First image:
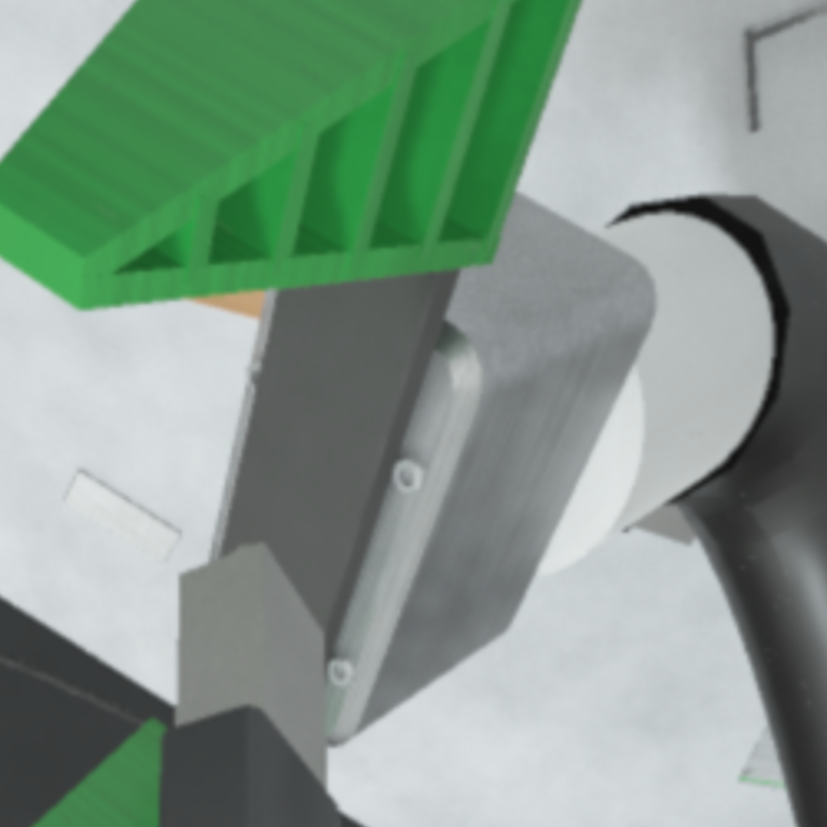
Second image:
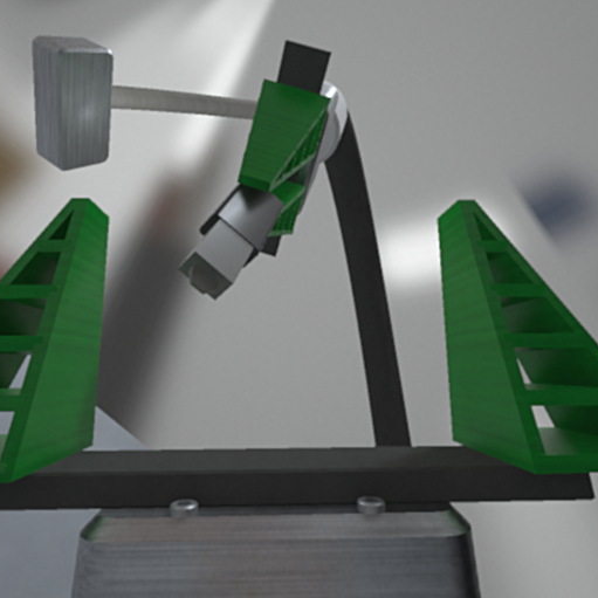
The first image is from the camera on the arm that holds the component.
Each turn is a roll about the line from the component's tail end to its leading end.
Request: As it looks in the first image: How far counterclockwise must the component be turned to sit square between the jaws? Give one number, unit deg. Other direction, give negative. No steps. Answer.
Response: -28

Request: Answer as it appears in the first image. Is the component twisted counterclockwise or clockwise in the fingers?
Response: Counterclockwise

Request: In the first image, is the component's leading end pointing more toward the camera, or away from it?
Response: Away

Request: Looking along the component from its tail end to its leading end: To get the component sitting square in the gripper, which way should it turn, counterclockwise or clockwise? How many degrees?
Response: Clockwise, 28°

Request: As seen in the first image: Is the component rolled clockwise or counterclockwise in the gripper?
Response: Counterclockwise
